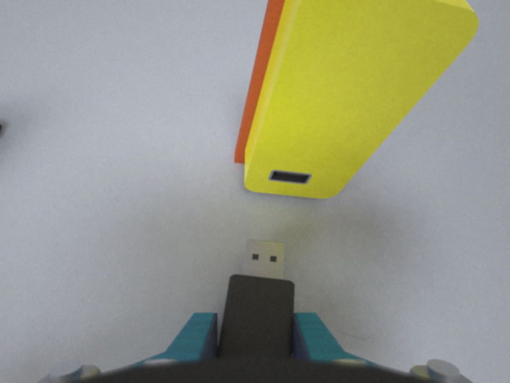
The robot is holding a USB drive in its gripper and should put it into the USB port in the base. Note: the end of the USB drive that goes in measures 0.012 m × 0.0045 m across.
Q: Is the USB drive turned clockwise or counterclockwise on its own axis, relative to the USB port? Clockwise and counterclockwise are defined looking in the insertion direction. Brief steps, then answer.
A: Across its tip, its midline runs from (246, 241) to (285, 245)
Matched to the USB port, that would run from (247, 239) to (284, 246)
So it's rolled about 11° counterclockwise
Final answer: Counterclockwise

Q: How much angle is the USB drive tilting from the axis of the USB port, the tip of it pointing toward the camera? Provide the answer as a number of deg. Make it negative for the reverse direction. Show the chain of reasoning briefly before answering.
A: If it were straight, the USB drive would be seen about 69° from end-on
It's seen about 66° from end-on
Its back end leans 69 - 66 = 3° toward the camera, so its tip points away from the camera
Final answer: -3

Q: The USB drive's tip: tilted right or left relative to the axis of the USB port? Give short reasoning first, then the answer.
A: Tip at (265, 243)
20 mm back along its center line: (259, 310)
If it were straight, that would be at (267, 312)
The difference has a component of 8.0 px left
At about 3.64 px/mm, that's 8.0 / 3.64 = 2.2 mm
Its back end leans asin(2.2 / 20) = 6° that way, so its tip points right
Final answer: Right

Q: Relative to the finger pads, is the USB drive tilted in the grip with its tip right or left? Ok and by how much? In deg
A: Right, 7 degrees

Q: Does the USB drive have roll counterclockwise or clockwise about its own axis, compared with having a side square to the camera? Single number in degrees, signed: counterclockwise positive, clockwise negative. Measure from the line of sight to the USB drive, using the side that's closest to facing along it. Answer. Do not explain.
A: 0

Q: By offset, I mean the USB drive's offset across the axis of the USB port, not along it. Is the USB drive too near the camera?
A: No
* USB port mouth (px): (289, 177)
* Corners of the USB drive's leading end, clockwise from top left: (246, 238), (285, 242), (284, 248), (247, 244)
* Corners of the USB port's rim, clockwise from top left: (273, 170), (310, 175), (304, 183), (270, 179)
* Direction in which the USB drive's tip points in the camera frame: [0.12, -0.82, 0.56]
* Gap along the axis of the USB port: 21.6 mm
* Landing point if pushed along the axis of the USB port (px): (264, 184)
